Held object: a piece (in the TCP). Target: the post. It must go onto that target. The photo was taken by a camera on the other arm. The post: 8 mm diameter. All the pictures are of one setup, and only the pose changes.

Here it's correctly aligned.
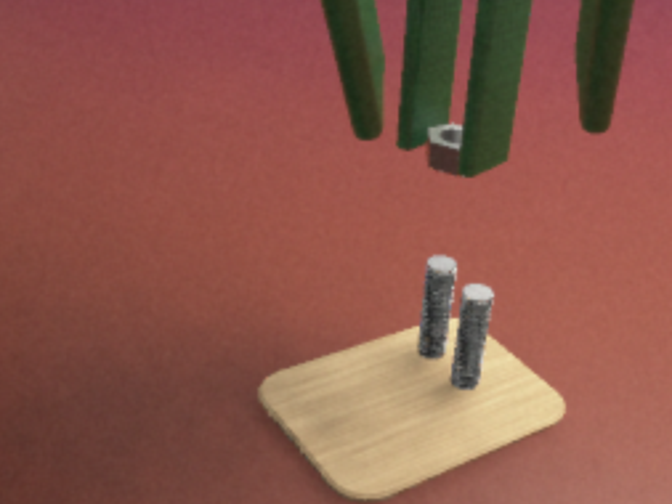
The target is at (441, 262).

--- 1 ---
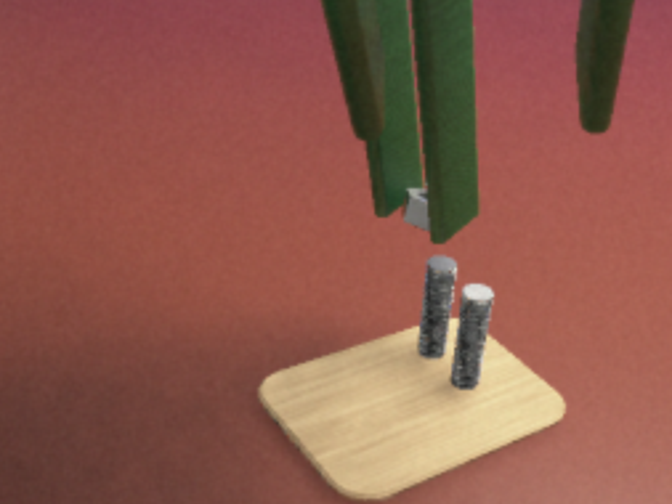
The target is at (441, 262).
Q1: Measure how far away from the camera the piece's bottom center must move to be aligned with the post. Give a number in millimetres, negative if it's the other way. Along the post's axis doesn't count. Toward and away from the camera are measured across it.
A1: -4.0
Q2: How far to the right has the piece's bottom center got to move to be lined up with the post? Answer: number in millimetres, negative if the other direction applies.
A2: 5.1
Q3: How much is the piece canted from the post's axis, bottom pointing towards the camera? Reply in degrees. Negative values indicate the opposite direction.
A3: 13
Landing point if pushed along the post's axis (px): (422, 252)

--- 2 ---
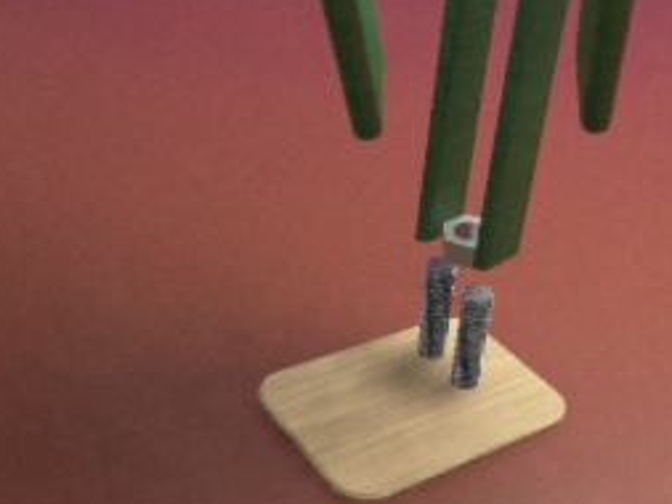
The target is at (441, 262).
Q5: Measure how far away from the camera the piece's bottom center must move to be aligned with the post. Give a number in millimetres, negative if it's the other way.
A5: -1.7
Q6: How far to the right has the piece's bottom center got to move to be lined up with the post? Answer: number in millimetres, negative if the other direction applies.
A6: -6.5
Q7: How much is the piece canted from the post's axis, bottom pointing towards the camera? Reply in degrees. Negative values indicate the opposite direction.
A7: -6
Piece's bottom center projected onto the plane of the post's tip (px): (467, 262)

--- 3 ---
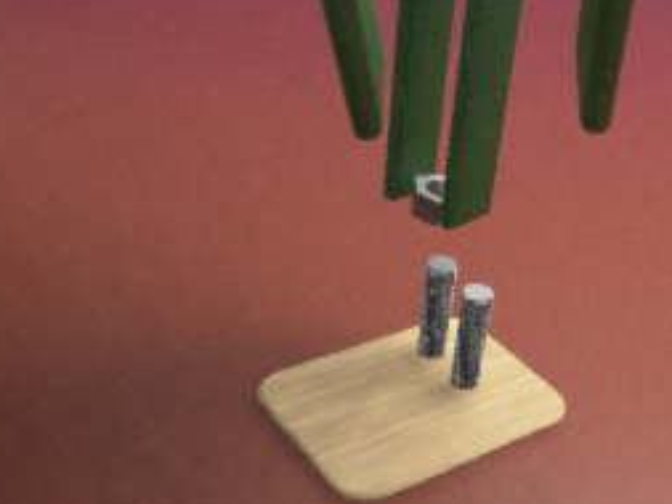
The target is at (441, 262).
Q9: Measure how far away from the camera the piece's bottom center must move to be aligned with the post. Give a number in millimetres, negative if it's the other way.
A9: -1.5
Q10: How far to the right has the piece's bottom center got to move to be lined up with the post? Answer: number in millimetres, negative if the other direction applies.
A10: 3.0
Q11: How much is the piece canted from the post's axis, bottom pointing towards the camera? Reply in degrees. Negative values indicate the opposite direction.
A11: -2
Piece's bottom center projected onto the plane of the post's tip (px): (430, 258)

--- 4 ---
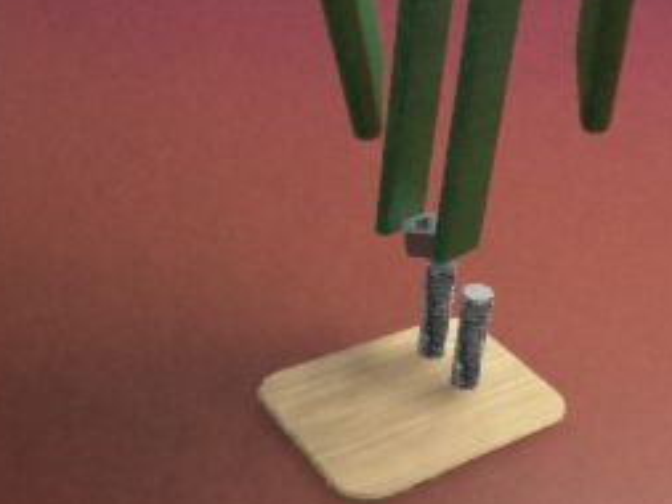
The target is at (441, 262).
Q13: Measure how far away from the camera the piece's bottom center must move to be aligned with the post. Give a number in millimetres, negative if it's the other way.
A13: -0.8
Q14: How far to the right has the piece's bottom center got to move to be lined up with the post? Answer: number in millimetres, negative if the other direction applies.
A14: 3.2
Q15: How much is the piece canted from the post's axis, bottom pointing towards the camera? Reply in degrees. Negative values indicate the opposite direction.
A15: 6
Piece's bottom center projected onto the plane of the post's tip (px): (429, 259)

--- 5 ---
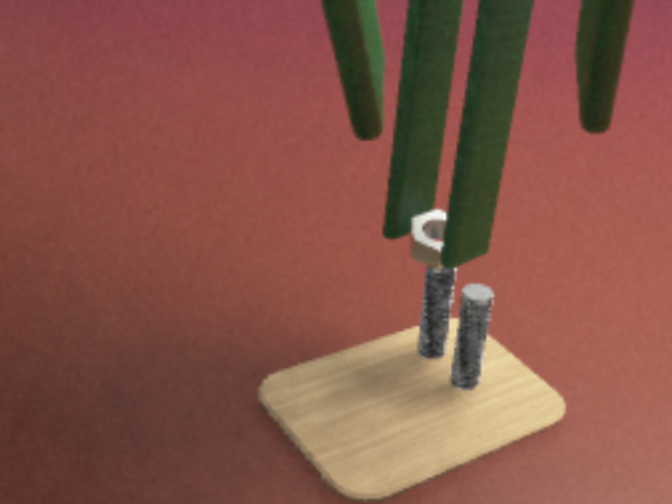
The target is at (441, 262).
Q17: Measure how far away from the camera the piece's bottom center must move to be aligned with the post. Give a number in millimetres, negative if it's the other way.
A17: 0.7
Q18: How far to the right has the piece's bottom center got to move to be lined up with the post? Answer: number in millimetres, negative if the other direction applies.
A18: 2.0
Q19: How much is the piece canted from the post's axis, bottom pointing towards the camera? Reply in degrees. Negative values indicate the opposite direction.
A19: -14
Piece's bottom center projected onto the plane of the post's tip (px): (433, 263)

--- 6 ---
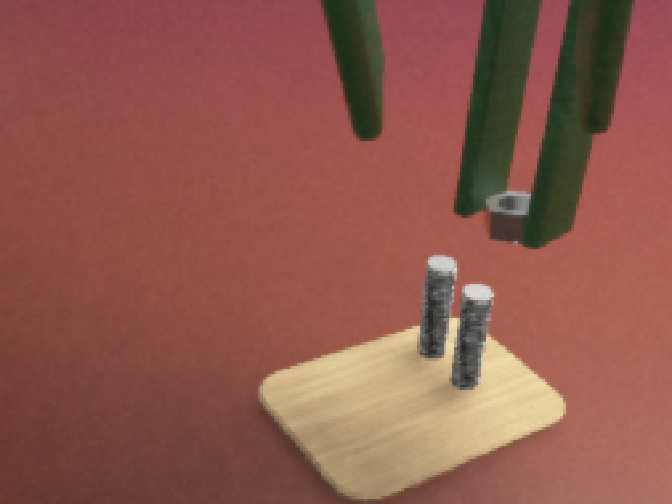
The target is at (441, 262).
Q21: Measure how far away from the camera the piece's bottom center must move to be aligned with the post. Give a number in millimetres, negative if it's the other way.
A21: 21.1
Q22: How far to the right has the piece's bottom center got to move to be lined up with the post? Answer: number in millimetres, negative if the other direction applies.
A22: -16.3
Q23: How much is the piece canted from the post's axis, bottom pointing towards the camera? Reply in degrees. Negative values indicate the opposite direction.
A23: 5
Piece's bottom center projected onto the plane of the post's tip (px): (501, 317)

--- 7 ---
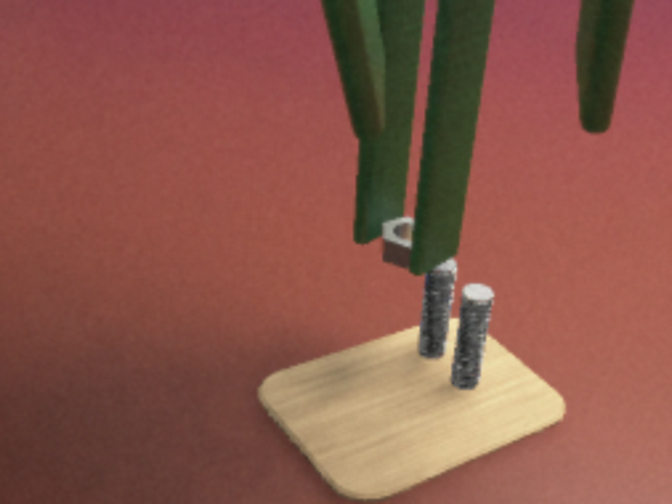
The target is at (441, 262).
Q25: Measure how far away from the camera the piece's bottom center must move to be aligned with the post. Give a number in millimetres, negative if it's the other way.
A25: 1.3
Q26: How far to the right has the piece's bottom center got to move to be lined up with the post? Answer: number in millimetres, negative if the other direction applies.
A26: 9.0
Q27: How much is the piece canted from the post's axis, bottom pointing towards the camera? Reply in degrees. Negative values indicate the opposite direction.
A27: -2
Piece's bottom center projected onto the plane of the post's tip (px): (406, 261)
